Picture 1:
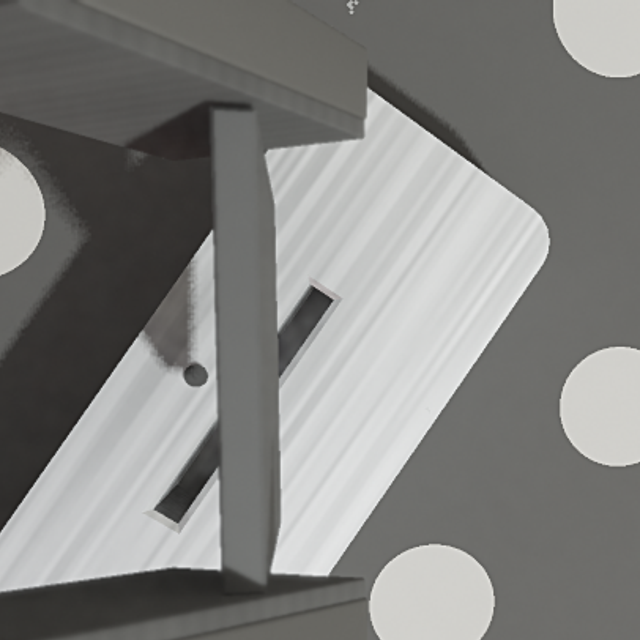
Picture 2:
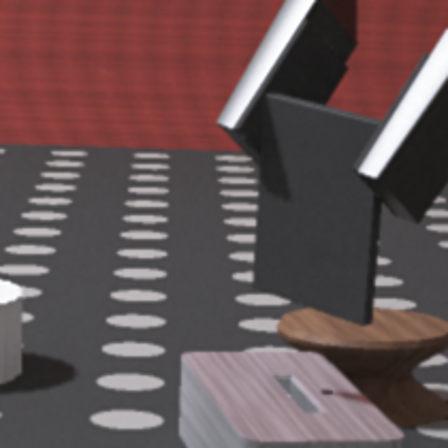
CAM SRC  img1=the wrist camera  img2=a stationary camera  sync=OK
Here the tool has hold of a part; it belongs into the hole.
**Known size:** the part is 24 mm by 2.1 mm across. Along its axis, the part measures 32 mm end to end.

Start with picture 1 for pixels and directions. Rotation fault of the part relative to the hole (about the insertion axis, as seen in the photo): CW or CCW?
CCW

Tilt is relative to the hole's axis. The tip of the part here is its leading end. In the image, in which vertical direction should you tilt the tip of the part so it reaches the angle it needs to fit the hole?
Up

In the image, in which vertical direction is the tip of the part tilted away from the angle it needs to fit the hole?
Down

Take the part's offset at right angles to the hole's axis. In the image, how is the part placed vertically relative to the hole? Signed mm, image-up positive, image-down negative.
+4.8 mm

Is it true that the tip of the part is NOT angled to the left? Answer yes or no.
no

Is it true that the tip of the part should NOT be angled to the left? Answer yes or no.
yes

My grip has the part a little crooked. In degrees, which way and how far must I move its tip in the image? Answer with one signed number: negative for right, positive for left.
-4°

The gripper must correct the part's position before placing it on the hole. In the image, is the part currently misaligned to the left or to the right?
To the right

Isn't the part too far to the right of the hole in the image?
Yes
